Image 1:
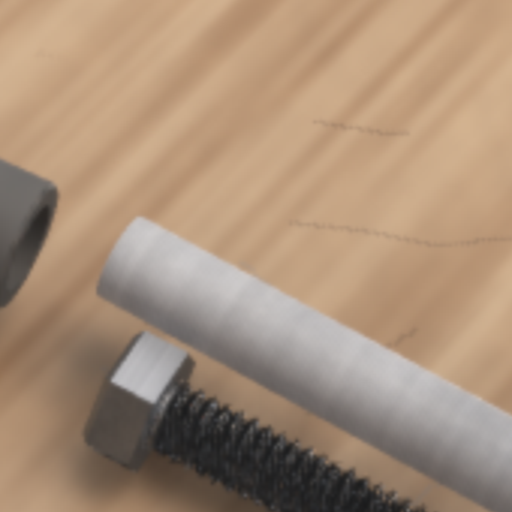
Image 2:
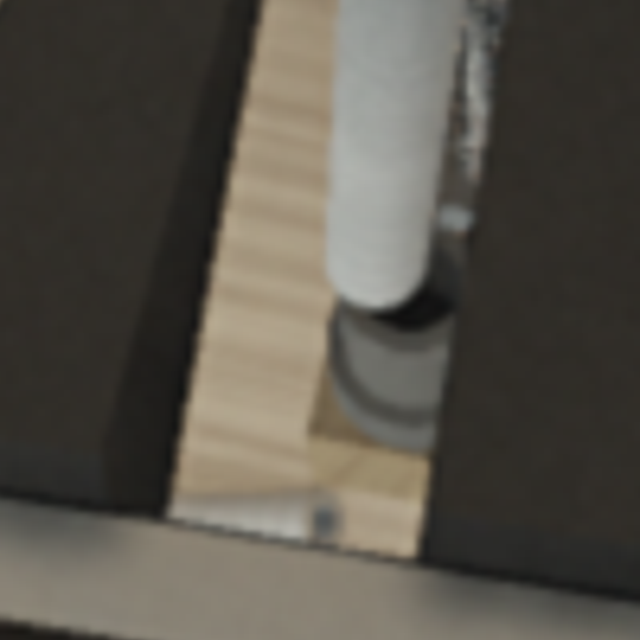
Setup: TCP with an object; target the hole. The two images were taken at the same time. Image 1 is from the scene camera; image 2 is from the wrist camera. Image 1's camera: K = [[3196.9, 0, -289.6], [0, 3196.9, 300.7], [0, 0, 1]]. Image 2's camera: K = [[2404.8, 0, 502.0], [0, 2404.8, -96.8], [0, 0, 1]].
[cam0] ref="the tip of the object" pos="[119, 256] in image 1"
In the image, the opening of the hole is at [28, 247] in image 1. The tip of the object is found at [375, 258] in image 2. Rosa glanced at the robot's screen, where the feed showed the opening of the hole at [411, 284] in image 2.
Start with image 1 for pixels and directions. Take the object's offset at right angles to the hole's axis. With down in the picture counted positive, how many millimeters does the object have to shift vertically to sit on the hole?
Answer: 3.0 mm
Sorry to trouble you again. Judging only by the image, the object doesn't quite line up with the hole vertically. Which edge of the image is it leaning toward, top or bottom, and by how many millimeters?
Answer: Top, 3.0 mm
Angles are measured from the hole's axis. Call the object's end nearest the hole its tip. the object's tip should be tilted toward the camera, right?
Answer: yes
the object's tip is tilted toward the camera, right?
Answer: no
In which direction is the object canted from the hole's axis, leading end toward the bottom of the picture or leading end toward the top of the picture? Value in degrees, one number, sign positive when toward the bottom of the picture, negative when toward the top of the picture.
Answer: -4
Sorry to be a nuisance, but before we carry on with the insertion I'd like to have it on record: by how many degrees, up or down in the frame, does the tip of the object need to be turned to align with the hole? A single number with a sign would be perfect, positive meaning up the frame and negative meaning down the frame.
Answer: -4°
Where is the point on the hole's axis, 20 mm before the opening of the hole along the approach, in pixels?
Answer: [212, 331]
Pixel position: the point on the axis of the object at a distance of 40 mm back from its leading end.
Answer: [483, 453]
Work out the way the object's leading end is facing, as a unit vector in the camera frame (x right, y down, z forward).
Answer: [-0.82, -0.47, 0.31]
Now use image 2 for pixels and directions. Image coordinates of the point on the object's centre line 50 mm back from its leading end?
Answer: [401, 10]
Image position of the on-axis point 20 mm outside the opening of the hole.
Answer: [404, 201]
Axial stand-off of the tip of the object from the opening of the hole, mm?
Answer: 8.5 mm
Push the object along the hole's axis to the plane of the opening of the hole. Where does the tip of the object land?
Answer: [379, 291]
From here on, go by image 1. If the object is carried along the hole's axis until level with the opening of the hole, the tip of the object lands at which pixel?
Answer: [42, 221]
